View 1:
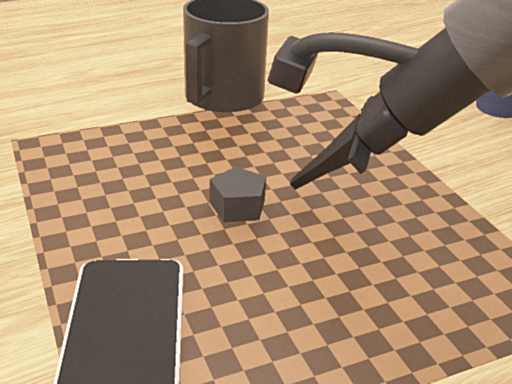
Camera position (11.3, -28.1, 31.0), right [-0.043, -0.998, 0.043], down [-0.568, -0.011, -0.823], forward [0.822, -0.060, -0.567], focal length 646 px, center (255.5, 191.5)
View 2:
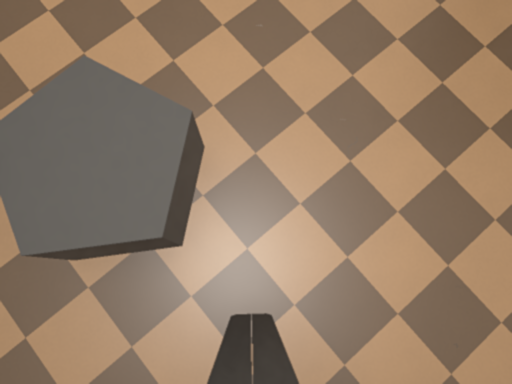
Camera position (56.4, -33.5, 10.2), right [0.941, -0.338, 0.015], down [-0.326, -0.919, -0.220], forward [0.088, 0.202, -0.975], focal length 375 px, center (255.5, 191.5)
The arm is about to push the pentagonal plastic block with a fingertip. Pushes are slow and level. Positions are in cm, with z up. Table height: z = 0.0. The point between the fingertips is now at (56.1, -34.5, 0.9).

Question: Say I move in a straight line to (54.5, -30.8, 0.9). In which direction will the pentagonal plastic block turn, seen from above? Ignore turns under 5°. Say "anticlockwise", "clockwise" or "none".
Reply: none

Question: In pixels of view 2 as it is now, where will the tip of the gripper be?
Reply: (141, 202)
